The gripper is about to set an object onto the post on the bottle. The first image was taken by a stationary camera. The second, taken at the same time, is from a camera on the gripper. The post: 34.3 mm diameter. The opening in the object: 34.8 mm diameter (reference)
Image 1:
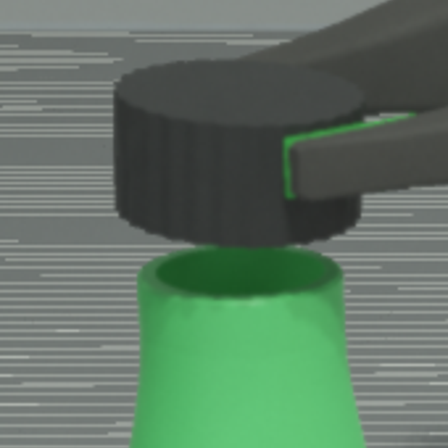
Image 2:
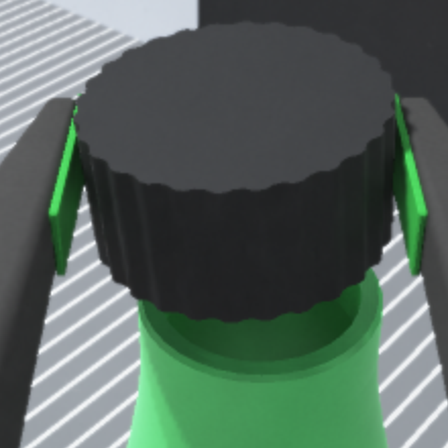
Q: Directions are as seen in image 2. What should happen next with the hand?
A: Tilt the object's top 4° to the right, pivoting on its lower end. Shift the object 2 mm to the right and 1 mm nearer to the camera. Then slide it straight on.
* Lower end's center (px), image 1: (238, 209)
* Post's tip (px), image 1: (240, 270)
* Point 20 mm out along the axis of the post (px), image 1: (235, 151)
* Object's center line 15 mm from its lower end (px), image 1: (239, 118)
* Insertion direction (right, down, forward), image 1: [-0.01, 0.90, 0.44]
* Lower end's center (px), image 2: (243, 219)
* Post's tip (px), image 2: (260, 289)
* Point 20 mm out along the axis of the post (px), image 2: (261, 171)
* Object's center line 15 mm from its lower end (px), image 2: (236, 126)
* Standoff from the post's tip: 11 mm
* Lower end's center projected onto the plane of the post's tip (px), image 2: (243, 282)
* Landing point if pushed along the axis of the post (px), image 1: (241, 275)
